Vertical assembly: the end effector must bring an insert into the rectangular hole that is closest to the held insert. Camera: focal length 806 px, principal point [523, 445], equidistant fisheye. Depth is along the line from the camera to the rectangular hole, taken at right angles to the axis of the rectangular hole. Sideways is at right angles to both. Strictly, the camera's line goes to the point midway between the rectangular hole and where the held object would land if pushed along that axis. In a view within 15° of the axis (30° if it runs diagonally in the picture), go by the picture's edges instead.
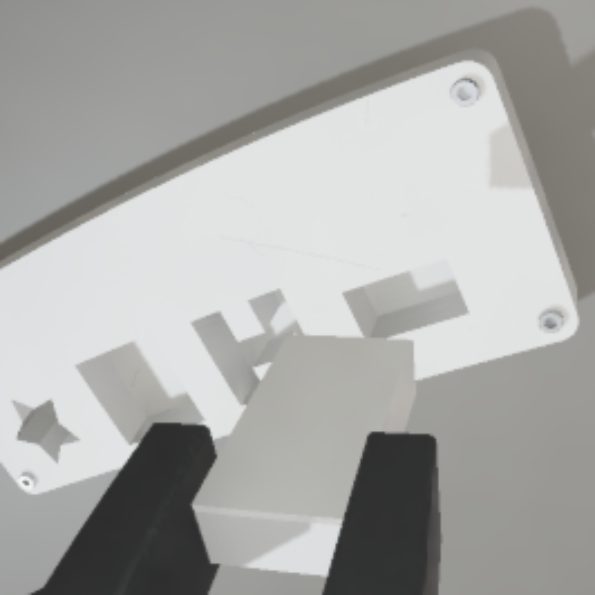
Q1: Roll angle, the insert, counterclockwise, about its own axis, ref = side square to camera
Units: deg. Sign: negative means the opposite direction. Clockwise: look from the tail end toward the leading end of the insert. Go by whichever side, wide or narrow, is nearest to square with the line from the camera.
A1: 26
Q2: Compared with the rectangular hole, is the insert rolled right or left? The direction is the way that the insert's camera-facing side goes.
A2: Right
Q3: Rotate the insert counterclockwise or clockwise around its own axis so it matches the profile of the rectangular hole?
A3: Counterclockwise
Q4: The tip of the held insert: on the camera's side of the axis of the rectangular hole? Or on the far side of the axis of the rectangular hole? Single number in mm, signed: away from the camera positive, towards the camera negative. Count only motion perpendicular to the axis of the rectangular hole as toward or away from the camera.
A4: -7.0
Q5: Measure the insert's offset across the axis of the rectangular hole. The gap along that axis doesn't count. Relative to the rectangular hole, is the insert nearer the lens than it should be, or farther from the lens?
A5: Nearer
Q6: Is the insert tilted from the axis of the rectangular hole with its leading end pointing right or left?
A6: Right
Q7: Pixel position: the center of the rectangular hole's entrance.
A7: [405, 302]
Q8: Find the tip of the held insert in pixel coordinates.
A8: [353, 362]
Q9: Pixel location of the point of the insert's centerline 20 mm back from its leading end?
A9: [320, 436]
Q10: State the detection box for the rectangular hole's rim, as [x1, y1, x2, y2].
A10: [341, 258, 469, 344]
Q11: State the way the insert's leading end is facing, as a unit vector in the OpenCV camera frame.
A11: [0.07, -0.61, 0.79]
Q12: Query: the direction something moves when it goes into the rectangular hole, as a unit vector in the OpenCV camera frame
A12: [0.04, -0.62, 0.79]
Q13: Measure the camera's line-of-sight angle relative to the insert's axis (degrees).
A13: 36
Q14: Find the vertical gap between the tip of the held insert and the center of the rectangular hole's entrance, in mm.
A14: 36.3
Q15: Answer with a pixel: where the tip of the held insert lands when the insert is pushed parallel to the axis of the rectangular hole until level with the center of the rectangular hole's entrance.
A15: [391, 265]
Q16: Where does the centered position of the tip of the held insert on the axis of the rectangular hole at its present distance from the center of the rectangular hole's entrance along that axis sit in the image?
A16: [371, 404]
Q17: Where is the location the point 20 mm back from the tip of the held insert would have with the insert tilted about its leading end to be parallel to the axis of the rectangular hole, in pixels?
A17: [324, 437]
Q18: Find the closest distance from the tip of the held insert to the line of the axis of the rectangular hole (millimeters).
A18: 8.8
